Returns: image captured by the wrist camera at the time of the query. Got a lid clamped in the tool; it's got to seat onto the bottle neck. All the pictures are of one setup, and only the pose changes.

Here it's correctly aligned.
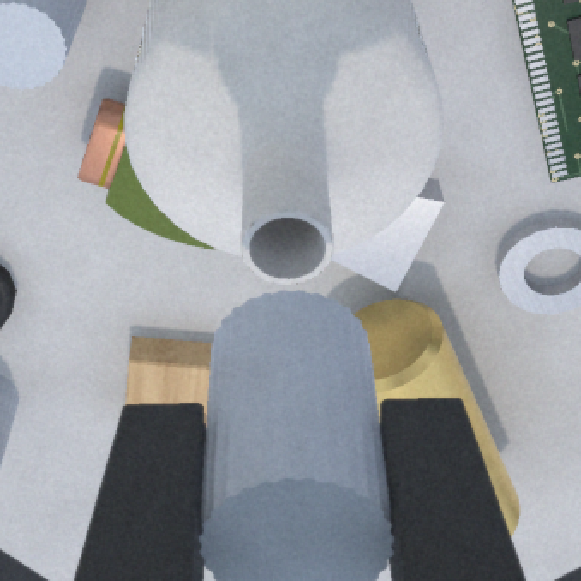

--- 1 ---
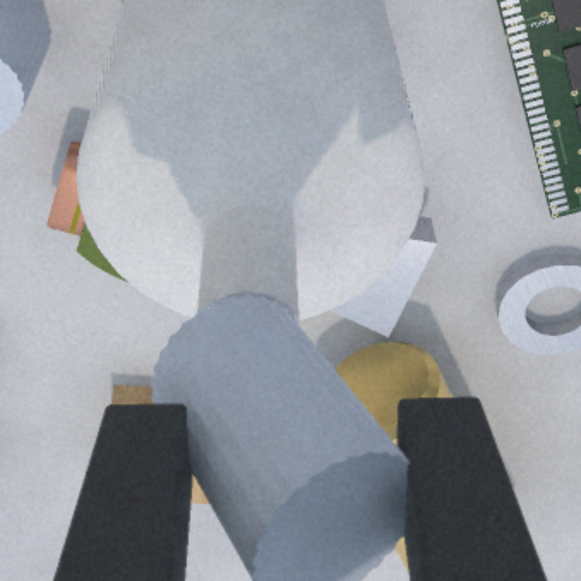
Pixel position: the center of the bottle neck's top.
(247, 331)

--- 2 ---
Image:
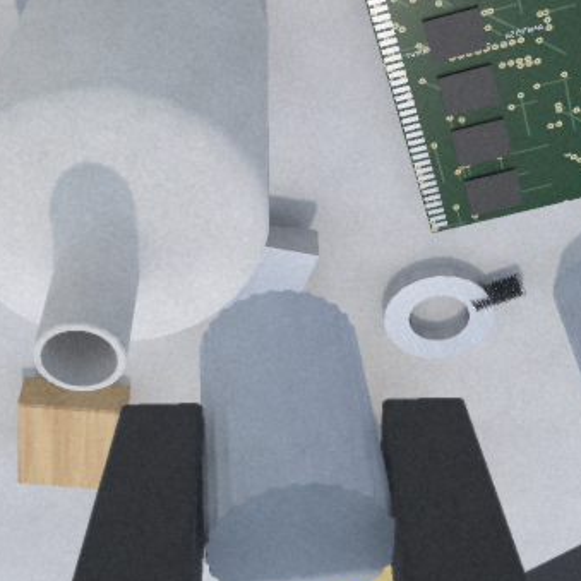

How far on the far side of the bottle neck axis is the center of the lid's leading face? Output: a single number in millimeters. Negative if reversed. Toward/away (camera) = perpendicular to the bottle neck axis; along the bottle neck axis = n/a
-16

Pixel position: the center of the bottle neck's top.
(79, 358)
